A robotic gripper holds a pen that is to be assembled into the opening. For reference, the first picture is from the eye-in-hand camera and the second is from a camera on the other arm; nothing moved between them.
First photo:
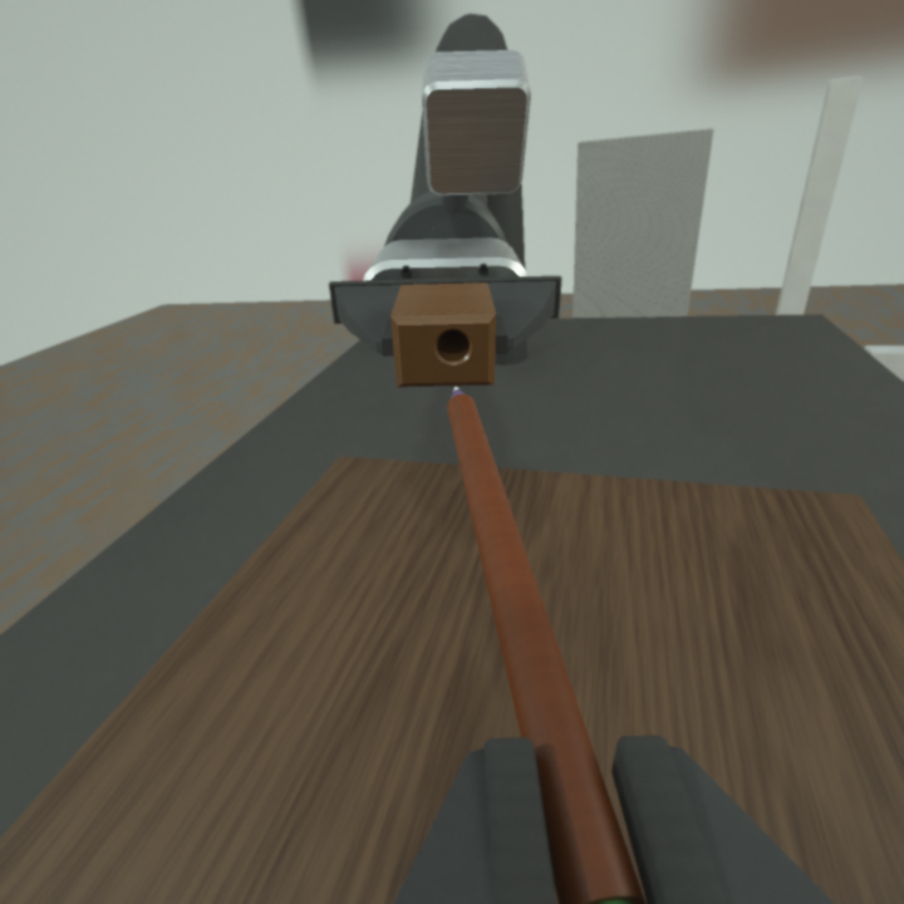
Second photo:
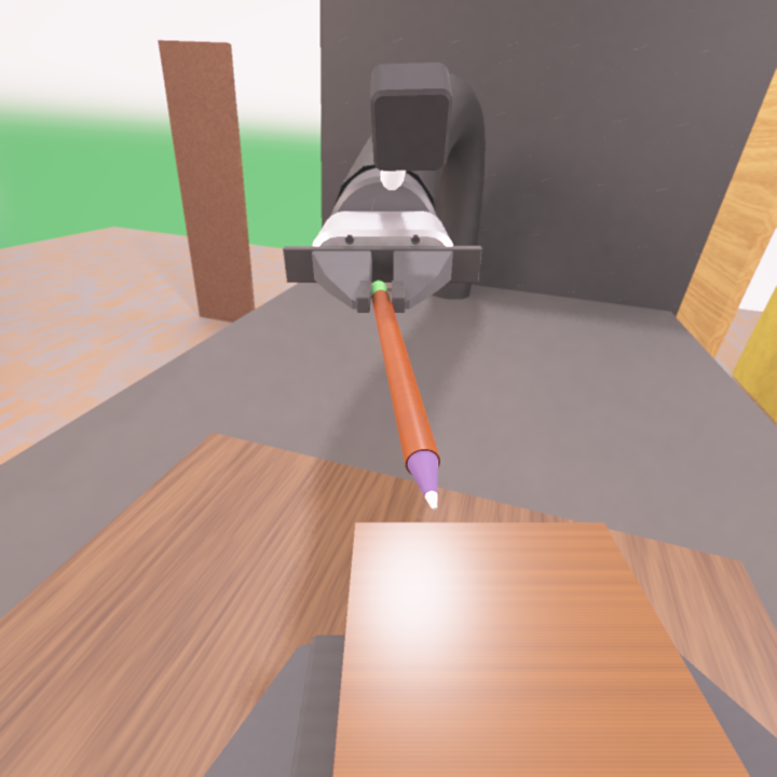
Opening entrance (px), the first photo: (453, 347)
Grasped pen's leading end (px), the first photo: (455, 388)
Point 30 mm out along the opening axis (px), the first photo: (453, 384)
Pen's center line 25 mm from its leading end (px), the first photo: (466, 425)
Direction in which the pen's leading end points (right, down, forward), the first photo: [-0.10, -0.49, 0.87]
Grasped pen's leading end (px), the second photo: (434, 508)
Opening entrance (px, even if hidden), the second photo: (451, 560)
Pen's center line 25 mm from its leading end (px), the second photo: (415, 432)
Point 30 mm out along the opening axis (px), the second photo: (433, 443)
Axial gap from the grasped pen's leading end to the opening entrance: 17.9 mm
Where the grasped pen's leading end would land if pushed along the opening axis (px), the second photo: (444, 589)
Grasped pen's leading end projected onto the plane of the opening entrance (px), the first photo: (455, 366)
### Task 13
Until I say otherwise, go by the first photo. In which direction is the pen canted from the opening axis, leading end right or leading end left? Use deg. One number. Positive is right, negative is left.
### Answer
-6
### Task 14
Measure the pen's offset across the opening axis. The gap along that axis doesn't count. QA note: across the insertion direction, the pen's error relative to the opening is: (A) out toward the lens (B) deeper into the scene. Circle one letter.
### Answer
B
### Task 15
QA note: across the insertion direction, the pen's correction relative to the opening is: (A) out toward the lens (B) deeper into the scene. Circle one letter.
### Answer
A
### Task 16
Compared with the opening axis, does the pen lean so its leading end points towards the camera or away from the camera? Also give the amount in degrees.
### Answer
Away, 1 deg
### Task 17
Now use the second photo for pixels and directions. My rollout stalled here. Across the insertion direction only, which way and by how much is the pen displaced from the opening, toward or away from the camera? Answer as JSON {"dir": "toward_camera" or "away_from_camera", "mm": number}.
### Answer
{"dir": "away_from_camera", "mm": 6.5}
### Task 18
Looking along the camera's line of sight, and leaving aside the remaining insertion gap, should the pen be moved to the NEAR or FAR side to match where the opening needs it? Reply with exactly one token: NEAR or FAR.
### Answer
NEAR
